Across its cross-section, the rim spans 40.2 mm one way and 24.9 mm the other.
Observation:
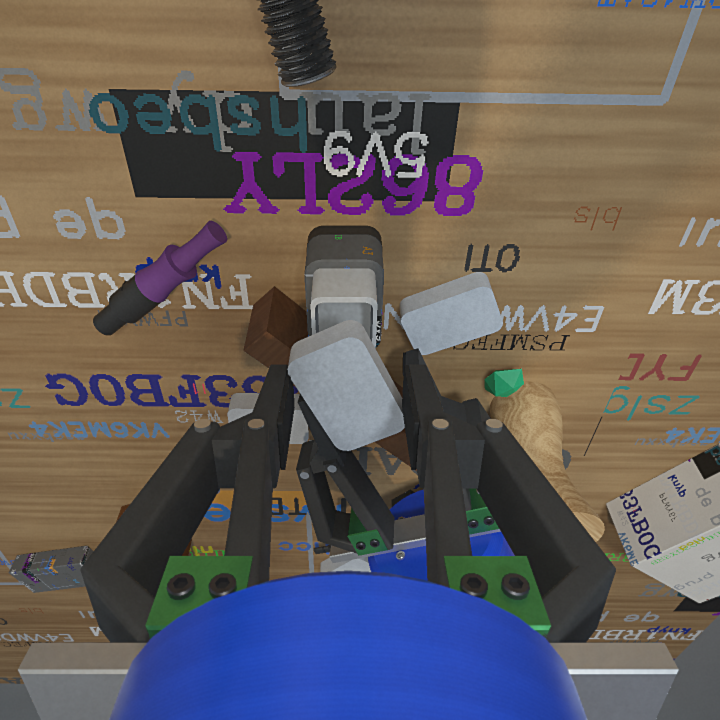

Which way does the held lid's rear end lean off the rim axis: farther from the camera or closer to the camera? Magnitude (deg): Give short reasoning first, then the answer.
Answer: If it were straight, the held lid would be seen about 43° from end-on
It's seen about 34° from end-on
Its rear end leans 43 - 34 = 9° closer to the camera, so its leading end points farther from the camera
So: Closer, 9 degrees
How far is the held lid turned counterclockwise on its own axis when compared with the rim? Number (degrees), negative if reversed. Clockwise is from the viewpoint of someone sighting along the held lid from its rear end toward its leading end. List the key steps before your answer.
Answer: Across its leading end, its midline runs from [314, 391] to [383, 363]
Matched to the rim, that would run from [309, 378] to [387, 377]
So it's rolled about 26° counterclockwise
So: 26
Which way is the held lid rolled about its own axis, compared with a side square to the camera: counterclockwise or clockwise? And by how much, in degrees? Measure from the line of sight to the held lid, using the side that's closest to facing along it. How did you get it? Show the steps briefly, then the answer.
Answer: Across its leading end, its midline runs from [314, 391] to [383, 363]
Square to the camera, that would run from [309, 378] to [387, 377]
So it's rolled about 26° counterclockwise
So: Counterclockwise, 26 degrees
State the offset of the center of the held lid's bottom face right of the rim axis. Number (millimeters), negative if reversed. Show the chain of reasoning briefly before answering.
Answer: Leading end at [348, 378], rim at [344, 339]
Gap along the axis ≈ 22.9 mm
Pushed straight on, it lands at [348, 337]
Its miss has a component of 4.3 px right
Scale that way ≈ 2.56 px/mm
Offset = 4.3 / 2.56 = 1.7 mm
So: 1.7
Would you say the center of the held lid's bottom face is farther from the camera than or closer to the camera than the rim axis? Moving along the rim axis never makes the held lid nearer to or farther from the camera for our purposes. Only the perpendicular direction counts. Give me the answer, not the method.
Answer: Closer
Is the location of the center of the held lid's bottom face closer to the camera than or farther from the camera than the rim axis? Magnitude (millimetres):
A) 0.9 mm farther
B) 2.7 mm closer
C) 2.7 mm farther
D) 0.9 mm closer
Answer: D
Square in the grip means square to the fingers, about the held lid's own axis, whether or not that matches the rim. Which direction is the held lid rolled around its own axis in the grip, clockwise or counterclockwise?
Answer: Counterclockwise
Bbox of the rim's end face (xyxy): [310, 297, 377, 377]
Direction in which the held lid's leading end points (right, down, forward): [0.00, -0.53, 0.85]
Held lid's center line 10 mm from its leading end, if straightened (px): [348, 397]
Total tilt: 9 degrees
